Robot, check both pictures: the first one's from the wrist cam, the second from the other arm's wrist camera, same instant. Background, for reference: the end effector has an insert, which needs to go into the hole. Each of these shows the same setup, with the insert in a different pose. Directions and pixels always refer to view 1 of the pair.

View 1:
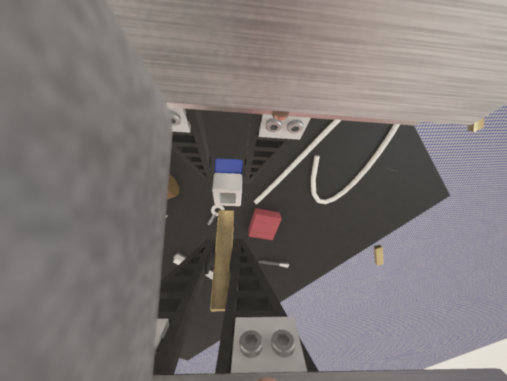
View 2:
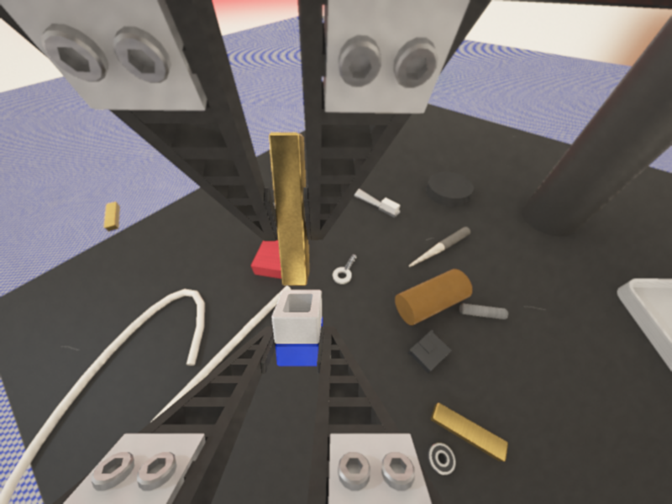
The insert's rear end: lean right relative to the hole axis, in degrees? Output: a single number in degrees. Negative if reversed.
0

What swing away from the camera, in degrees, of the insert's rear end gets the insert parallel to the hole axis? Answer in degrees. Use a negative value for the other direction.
0

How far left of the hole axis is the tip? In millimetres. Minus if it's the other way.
0.0
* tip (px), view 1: (226, 213)
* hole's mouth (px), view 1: (227, 198)
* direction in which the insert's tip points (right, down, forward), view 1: [-0.01, -0.87, 0.50]
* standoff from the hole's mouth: 10.5 mm

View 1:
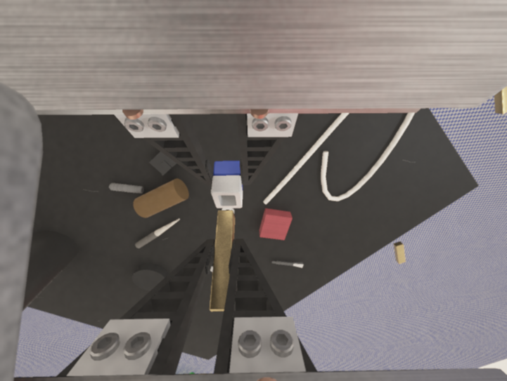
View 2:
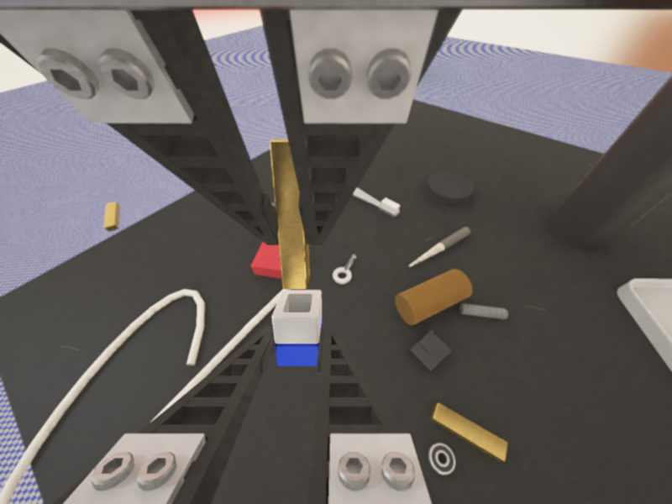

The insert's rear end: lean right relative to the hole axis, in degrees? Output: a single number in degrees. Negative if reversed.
0

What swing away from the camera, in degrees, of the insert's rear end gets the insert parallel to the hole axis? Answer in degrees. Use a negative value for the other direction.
0

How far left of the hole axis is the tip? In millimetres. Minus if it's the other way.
0.0
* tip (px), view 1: (226, 213)
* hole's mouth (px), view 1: (227, 200)
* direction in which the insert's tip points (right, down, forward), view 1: [-0.01, -0.86, 0.50]
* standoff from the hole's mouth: 8.8 mm

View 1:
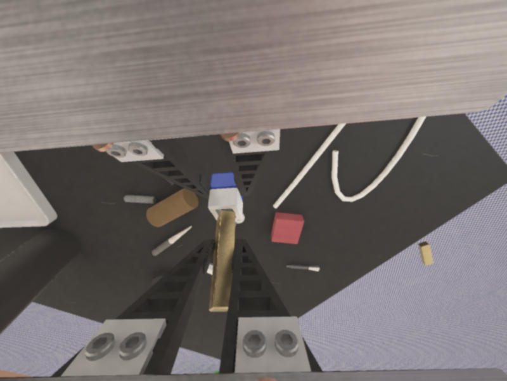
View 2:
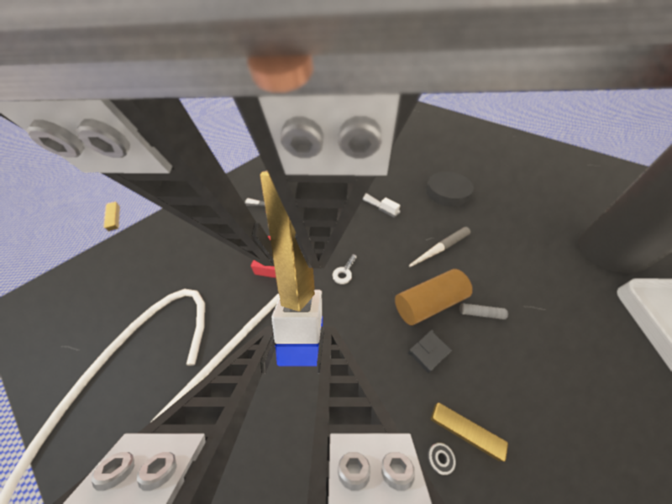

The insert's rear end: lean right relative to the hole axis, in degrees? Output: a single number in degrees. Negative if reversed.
0

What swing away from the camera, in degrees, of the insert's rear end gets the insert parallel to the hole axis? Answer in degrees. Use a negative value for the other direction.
5

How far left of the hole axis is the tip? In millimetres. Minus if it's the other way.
0.1
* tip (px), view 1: (226, 214)
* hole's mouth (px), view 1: (226, 213)
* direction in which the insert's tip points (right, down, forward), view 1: [-0.03, -0.82, 0.57]
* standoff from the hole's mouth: 0.7 mm

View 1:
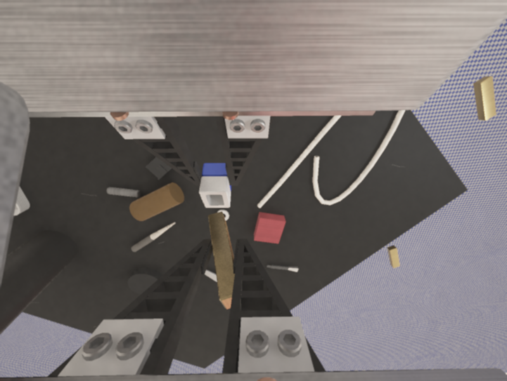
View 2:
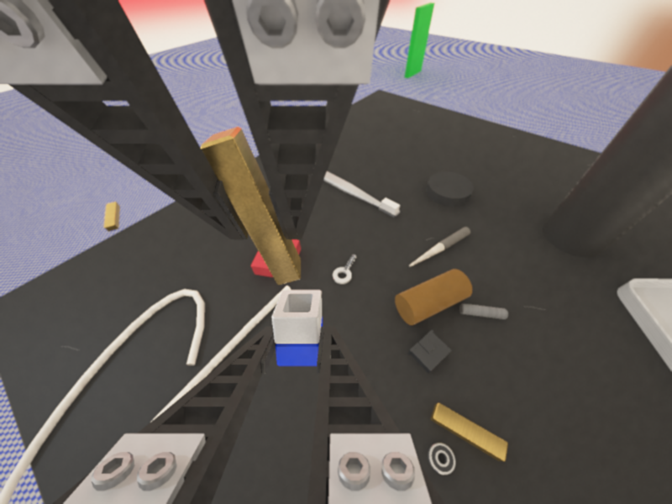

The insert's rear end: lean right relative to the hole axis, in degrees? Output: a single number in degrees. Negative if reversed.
11

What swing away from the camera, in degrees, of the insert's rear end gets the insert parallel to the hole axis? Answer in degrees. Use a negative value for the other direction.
19

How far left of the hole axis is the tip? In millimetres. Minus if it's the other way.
-2.3
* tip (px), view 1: (217, 218)
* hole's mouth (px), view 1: (215, 200)
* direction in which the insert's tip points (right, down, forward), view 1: [-0.27, -0.64, 0.72]
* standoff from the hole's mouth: 13.0 mm

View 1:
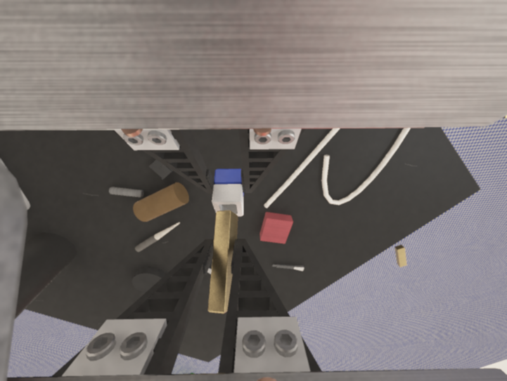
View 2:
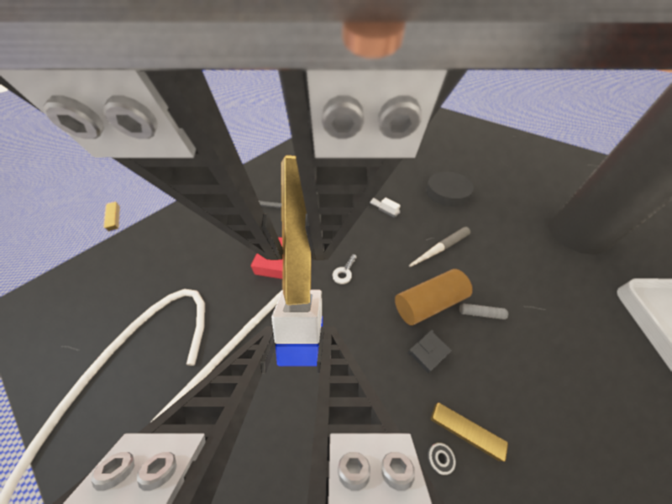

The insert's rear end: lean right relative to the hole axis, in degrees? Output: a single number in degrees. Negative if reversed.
0

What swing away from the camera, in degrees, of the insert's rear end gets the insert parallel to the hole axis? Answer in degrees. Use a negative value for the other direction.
-11

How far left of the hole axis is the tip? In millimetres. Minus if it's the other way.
0.4
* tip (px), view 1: (227, 212)
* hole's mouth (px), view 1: (228, 209)
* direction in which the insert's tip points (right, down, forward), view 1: [0.02, -0.94, 0.33]
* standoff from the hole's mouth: 4.0 mm

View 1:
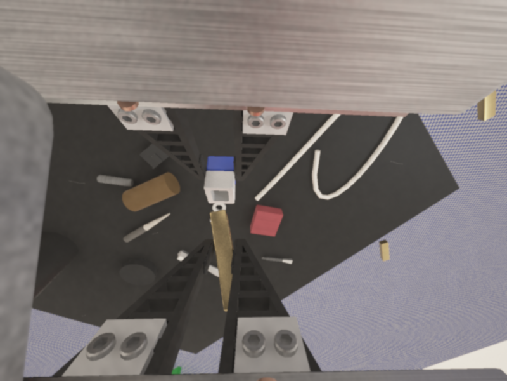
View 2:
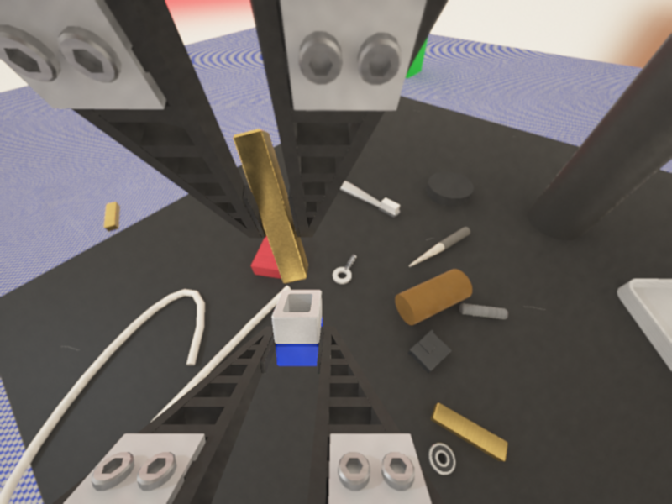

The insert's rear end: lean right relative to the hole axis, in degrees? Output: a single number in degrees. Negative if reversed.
13

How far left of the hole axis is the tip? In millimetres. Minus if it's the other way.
-0.1
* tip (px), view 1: (218, 214)
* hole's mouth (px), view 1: (220, 196)
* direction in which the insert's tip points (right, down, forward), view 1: [-0.23, -0.85, 0.46]
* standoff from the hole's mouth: 11.9 mm
